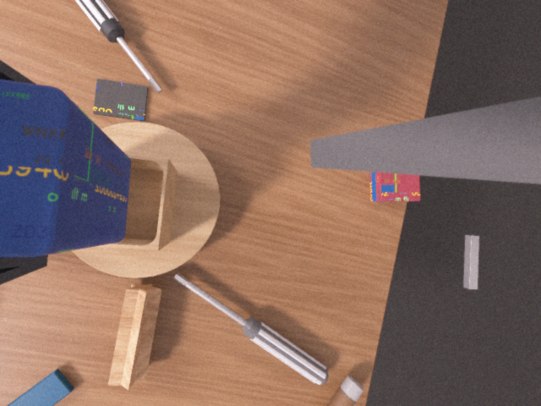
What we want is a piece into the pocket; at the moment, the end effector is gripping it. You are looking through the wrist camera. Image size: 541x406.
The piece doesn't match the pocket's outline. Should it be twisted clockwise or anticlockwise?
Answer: clockwise

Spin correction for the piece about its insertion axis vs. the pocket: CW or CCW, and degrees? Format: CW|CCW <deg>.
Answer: CW 3

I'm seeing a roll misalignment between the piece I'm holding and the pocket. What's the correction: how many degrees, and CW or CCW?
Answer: 3° CW

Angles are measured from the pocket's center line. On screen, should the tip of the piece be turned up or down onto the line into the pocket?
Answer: up

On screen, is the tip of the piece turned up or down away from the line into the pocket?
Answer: down

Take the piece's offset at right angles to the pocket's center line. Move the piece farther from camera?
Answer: No

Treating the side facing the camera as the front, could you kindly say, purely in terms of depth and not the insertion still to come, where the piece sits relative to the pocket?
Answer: Behind it

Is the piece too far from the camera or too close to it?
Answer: Too far from the camera, by 6 mm.
